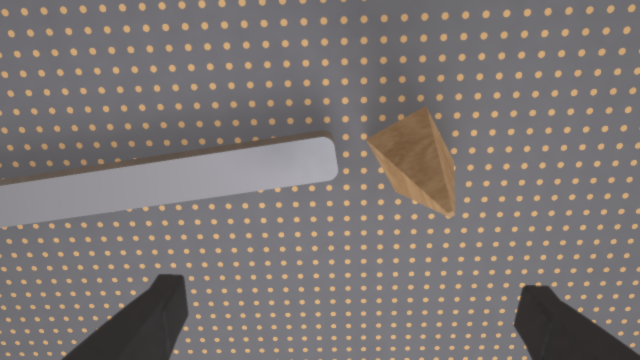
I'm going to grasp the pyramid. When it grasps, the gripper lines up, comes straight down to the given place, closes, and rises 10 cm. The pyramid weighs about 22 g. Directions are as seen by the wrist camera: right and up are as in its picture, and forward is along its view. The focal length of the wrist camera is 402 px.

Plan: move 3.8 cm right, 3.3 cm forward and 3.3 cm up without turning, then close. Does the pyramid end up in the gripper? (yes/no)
yes

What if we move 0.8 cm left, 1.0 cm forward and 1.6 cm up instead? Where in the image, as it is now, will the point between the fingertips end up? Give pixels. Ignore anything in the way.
(327, 246)

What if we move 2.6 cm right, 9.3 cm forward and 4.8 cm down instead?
(384, 336)

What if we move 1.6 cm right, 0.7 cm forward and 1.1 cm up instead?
(396, 261)

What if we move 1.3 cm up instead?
(351, 260)
